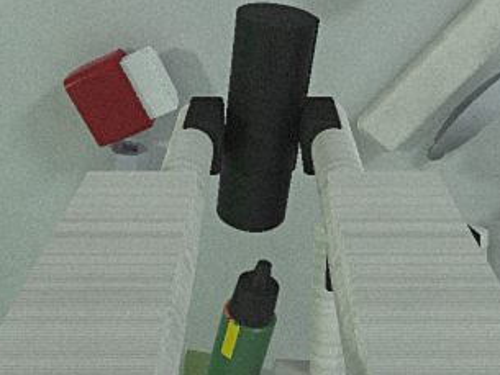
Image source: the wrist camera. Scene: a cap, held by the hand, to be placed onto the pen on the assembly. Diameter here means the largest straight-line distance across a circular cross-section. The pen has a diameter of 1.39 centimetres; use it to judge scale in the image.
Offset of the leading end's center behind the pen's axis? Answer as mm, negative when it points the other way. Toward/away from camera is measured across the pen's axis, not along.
-7.6
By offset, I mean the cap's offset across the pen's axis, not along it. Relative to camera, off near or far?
Near
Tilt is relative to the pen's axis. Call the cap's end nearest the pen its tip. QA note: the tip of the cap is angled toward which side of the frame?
Right
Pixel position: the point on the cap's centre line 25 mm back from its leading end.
(261, 130)
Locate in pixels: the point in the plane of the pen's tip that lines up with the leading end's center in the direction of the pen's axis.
(235, 270)
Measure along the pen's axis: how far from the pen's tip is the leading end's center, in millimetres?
19.0 mm
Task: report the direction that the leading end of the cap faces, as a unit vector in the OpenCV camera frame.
[-0.12, 0.88, 0.45]
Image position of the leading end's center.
(250, 212)
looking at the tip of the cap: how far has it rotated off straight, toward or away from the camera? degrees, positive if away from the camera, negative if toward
+6°
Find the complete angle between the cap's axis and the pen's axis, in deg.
9°
